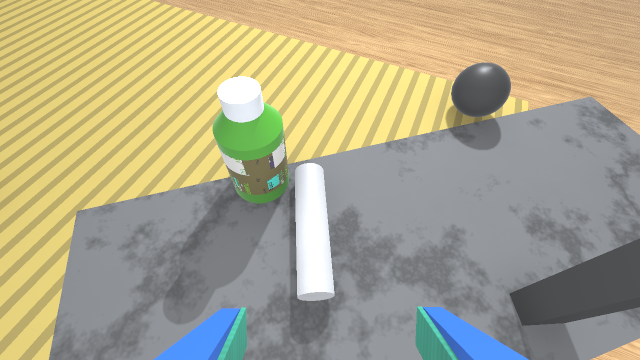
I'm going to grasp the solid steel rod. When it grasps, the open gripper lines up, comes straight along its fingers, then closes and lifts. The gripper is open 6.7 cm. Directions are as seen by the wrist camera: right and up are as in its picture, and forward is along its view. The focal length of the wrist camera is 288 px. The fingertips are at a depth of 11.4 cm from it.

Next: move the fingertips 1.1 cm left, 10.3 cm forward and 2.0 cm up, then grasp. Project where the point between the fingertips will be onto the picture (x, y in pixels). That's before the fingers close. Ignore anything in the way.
[312, 230]

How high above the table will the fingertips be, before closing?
2.7 cm

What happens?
It slips out of the fingers as they lift.

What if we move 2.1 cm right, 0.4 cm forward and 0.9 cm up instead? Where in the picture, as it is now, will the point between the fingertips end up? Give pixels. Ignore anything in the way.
[382, 298]
